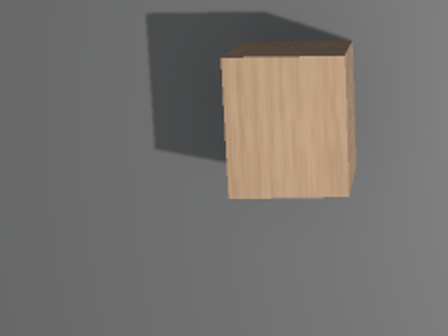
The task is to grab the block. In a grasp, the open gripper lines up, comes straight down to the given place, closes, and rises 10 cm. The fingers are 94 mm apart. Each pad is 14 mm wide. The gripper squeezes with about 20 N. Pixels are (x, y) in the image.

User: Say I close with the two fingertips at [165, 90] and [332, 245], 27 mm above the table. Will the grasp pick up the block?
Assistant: No.
